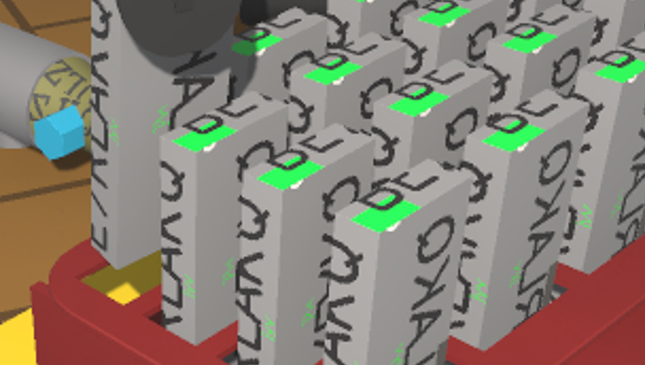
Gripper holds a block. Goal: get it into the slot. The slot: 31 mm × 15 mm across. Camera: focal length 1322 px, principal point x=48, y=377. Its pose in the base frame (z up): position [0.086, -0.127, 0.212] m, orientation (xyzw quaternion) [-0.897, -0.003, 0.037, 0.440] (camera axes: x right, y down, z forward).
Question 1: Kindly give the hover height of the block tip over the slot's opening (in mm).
9.9

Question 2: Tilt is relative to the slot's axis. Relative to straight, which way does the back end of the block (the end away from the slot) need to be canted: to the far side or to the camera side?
Far side

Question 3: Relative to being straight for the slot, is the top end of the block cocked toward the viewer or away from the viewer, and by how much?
Toward the viewer, 11°

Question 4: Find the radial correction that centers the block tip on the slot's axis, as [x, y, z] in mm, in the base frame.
[-0.5, 5.1, 0.0]

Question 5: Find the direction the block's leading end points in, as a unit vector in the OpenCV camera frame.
[0.02, 0.66, 0.75]

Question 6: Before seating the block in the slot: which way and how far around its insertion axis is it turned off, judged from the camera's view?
clockwise 9°

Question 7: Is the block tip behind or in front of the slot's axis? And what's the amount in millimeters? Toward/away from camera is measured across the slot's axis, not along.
5.1 mm in front

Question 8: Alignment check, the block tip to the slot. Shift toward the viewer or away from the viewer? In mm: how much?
5.1 mm away

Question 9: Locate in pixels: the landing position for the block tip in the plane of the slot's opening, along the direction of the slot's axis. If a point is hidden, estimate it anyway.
x=154, y=274

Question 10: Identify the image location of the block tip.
x=153, y=233

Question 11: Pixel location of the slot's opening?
x=151, y=261

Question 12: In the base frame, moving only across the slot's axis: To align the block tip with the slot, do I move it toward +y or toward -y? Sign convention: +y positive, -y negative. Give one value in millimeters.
5.1

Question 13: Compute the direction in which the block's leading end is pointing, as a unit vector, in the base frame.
[-0.04, 0.18, -0.98]

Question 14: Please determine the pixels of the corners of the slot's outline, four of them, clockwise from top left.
x=74, y=277, x=177, y=220, x=227, y=245, x=123, y=305

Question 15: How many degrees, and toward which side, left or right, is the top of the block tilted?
3 degrees, right

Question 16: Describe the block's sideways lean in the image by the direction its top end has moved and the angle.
Right, 3°

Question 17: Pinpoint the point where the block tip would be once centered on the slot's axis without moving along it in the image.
x=151, y=221

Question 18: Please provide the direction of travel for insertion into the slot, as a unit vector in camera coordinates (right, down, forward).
[0.06, 0.79, 0.61]

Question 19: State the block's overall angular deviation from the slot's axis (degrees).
11
